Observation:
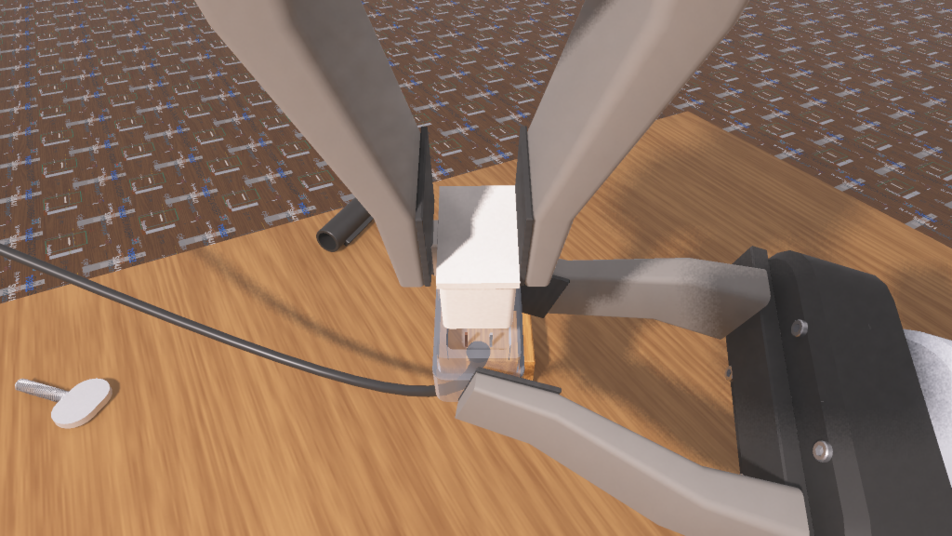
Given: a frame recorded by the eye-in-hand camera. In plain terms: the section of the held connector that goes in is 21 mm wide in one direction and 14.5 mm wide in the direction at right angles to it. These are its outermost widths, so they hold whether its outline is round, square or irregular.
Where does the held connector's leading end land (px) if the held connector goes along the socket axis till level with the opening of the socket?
[477, 320]
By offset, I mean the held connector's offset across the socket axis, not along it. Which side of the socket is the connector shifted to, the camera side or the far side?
The camera side, 3.3 mm.
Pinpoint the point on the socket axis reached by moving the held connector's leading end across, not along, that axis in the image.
[479, 273]
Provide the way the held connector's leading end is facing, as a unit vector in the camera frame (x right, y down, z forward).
[0.00, 0.53, 0.85]
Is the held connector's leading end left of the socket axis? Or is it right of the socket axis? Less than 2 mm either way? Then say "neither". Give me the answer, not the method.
neither
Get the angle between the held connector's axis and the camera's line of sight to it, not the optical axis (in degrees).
31
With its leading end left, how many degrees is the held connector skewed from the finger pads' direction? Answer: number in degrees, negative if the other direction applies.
0
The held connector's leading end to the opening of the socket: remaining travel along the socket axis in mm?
15.9 mm
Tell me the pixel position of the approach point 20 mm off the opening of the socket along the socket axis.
[479, 262]
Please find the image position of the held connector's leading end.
[477, 285]
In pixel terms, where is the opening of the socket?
[478, 308]
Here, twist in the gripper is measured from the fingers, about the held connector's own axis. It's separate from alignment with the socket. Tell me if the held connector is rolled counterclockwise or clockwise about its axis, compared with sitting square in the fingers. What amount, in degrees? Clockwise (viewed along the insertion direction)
0 deg
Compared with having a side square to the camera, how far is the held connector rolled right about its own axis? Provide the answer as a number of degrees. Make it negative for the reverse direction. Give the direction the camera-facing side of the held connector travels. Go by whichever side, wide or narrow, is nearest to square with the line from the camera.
1
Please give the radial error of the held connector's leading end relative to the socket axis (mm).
3.3
